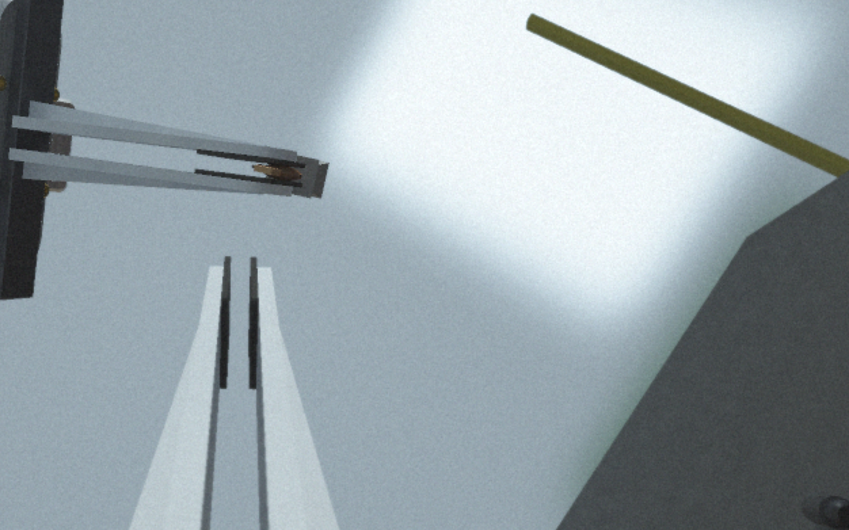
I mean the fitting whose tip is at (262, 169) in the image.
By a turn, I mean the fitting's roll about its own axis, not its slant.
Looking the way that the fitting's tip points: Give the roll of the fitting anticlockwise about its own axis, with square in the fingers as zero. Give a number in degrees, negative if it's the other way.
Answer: 5

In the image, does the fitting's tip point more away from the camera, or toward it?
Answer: Toward
